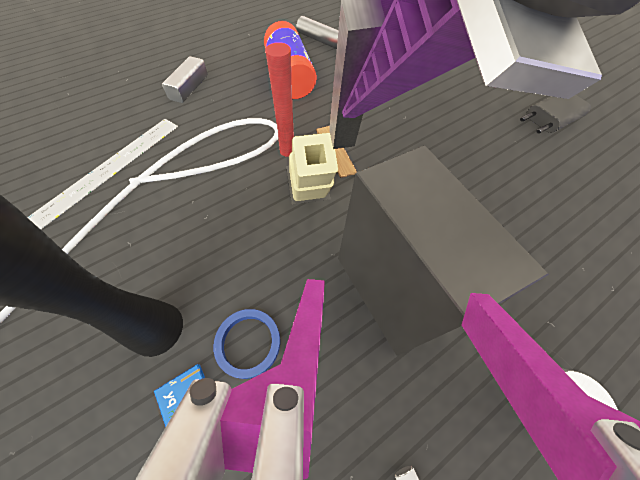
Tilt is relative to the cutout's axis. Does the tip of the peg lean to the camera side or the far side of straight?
It leans to the camera side, by 7°.

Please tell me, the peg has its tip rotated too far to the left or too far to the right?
Too far to the right.

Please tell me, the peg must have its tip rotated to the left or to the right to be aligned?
To the left.

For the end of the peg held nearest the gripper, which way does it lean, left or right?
left

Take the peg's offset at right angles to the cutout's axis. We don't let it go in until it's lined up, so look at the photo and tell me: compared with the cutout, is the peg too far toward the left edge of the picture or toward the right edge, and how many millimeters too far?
Toward the right edge, 11 mm
